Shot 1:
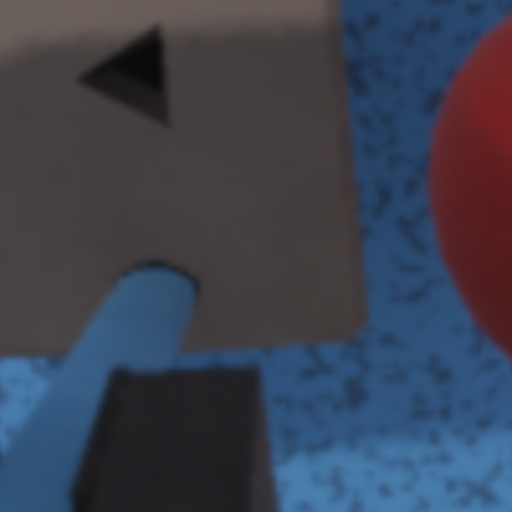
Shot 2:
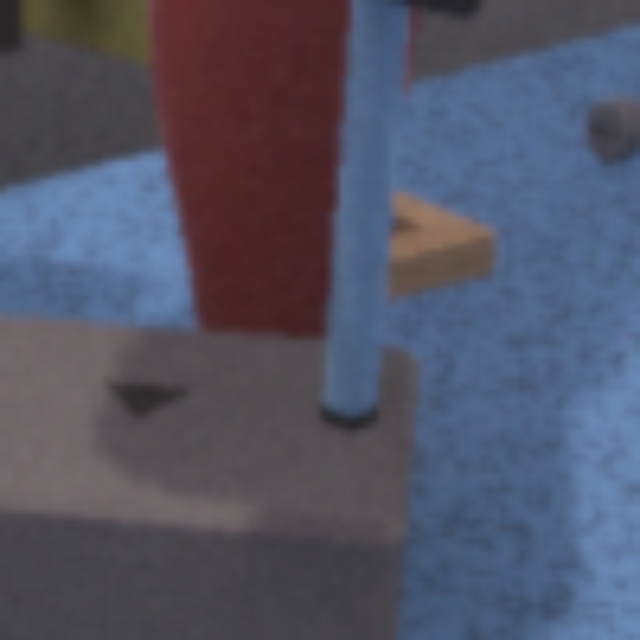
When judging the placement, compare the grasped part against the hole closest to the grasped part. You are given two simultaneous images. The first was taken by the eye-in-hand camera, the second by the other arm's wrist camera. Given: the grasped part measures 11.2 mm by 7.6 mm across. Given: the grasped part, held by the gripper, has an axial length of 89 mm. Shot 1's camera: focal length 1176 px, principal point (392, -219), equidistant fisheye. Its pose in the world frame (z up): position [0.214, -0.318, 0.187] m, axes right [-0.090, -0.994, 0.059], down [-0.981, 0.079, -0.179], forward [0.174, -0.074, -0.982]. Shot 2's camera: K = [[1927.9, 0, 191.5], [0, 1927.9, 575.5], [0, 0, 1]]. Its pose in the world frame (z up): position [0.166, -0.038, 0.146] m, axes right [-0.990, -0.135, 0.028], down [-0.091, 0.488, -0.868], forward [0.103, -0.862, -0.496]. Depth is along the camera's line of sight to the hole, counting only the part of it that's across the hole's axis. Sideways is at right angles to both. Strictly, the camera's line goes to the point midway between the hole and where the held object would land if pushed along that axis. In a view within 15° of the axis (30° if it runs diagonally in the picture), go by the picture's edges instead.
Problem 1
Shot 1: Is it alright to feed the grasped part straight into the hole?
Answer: Yes. It's lined up and straight, so slide it straight in.
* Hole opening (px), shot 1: (157, 291)
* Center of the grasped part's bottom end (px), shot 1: (155, 295)
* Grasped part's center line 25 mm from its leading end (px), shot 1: (126, 349)
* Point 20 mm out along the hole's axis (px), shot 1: (134, 331)
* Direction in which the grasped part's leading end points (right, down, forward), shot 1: [-0.07, 0.18, 0.98]
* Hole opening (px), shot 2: (349, 413)
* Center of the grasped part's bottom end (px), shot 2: (350, 398)
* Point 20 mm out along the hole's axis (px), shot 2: (359, 282)
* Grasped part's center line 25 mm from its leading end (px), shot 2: (363, 231)
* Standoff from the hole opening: 2.3 mm
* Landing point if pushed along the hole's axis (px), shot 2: (349, 413)
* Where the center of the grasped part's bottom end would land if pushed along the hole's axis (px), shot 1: (157, 291)
